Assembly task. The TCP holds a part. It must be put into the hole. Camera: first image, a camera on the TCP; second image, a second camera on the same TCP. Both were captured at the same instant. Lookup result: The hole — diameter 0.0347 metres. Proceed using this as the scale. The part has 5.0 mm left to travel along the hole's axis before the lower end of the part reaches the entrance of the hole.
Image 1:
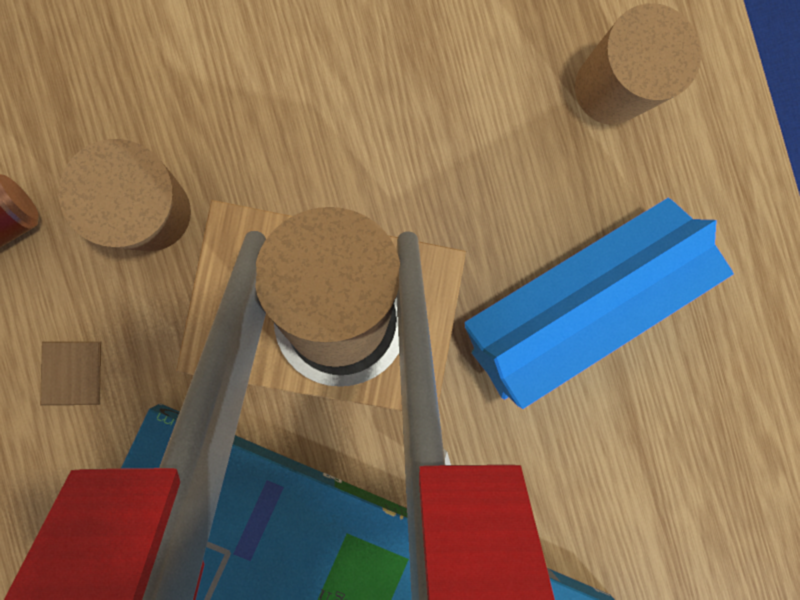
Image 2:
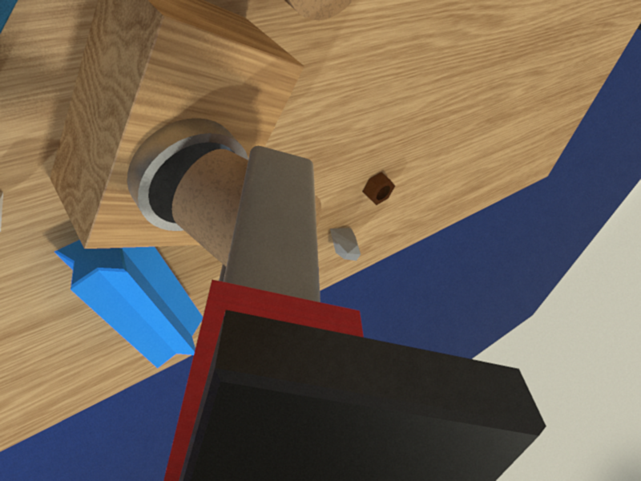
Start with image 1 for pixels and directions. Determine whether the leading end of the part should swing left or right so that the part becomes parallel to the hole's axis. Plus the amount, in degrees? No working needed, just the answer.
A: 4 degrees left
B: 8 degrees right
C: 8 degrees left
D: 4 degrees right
A
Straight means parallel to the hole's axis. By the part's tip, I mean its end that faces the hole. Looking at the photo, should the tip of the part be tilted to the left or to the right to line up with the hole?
To the left.
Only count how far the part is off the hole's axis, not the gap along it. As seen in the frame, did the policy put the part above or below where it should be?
Above
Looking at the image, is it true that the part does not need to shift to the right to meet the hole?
No
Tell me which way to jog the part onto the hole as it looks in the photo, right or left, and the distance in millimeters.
Right, 1 millimeter
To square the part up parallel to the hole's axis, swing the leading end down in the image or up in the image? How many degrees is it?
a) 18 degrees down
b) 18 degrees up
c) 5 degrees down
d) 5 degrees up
b
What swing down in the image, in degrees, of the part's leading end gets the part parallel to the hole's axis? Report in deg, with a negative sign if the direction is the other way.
-18
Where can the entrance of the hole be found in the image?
(341, 319)
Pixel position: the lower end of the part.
(336, 316)
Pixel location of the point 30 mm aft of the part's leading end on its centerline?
(329, 280)
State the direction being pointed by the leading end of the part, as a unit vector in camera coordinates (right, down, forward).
[-0.04, 0.34, 0.94]
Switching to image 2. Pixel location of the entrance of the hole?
(197, 185)
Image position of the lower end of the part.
(207, 190)
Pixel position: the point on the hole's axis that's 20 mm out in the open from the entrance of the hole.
(224, 220)
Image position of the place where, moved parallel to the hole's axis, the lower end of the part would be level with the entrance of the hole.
(200, 181)
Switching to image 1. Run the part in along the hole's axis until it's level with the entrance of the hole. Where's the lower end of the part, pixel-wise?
(336, 316)
